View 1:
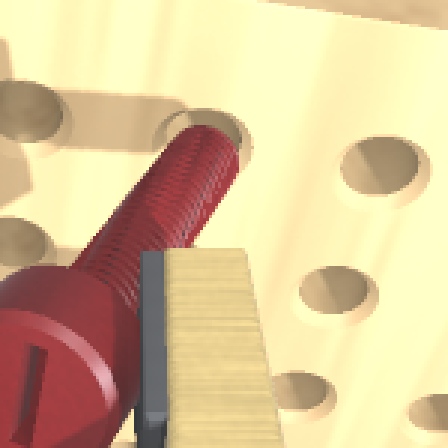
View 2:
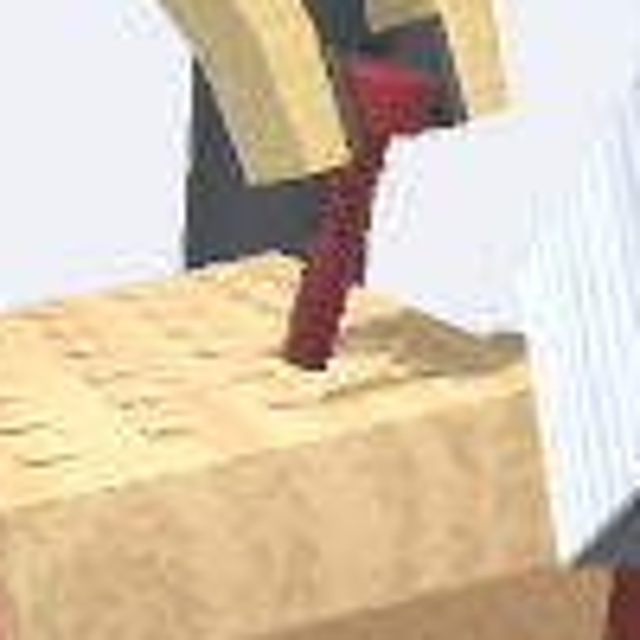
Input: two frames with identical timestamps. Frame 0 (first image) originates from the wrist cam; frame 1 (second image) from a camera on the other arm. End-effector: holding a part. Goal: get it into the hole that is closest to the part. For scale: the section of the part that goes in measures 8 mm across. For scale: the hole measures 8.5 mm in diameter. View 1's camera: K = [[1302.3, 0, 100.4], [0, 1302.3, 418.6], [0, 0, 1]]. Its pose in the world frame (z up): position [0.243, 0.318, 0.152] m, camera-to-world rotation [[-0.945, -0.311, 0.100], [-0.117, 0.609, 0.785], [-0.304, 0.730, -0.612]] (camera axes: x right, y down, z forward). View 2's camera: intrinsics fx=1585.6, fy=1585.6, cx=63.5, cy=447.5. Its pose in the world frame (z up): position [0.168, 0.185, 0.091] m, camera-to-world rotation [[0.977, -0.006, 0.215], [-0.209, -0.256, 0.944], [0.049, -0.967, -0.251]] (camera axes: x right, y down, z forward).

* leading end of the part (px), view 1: (204, 159)
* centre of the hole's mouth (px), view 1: (202, 147)
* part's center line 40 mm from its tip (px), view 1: (52, 363)
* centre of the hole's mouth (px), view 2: (298, 398)
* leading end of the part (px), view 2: (303, 362)
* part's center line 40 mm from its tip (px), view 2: (373, 102)
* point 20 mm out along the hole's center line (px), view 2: (281, 273)
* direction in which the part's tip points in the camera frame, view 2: [-0.19, 0.90, 0.40]
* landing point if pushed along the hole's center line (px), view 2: (309, 404)
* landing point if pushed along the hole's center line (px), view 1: (207, 117)
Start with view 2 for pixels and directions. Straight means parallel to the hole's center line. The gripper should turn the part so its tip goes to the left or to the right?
So the tip goes to the right.
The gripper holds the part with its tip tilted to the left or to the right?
The tip is tilted to the left.
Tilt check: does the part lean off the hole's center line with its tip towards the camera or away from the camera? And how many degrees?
away, 5.0°
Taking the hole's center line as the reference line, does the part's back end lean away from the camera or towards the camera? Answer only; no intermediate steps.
towards
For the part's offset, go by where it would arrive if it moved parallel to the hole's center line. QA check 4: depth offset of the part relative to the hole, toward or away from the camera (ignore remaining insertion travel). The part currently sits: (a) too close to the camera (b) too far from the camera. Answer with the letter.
a
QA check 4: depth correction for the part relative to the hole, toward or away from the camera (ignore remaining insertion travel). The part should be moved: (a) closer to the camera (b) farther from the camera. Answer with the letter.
b
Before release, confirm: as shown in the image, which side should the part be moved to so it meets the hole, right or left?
Left
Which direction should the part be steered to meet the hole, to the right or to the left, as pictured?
It should be steered to the left.
